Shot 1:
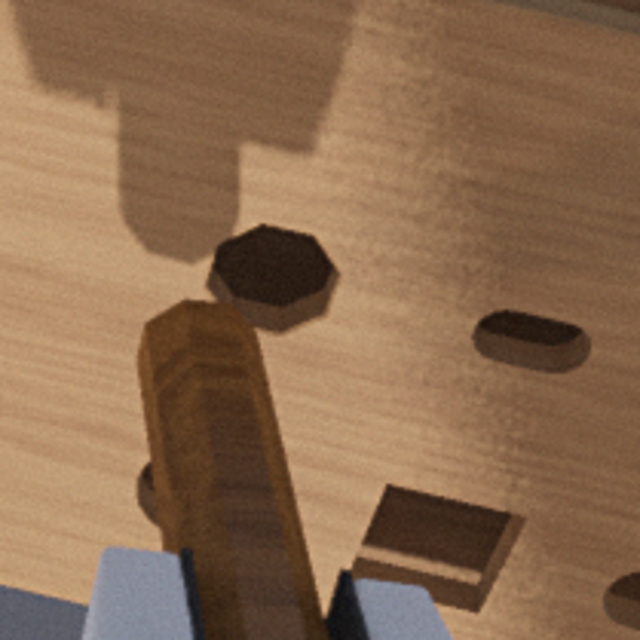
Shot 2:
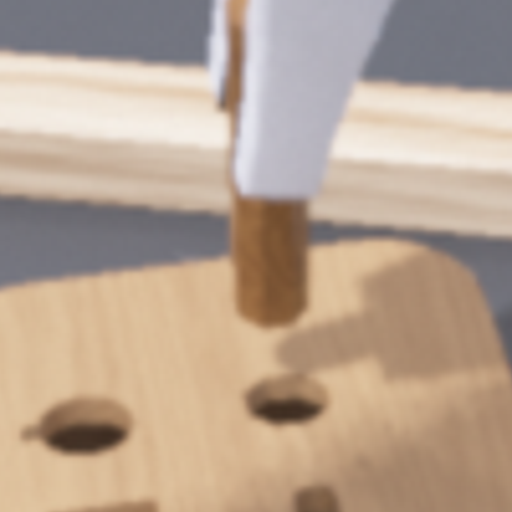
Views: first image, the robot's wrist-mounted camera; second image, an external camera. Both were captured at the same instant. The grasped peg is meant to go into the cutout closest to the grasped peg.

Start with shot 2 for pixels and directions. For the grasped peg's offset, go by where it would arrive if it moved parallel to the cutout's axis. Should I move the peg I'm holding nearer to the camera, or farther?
I should move it nearer.
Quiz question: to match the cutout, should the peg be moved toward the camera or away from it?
Toward it
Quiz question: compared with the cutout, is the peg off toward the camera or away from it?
Away from it
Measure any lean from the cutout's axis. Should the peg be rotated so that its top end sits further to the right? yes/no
no
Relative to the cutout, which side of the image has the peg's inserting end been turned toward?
Left
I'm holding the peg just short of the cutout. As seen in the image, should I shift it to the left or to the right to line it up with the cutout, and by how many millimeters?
To the right, 1 mm
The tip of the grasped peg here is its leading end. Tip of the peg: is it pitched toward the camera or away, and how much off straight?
Away, 11°
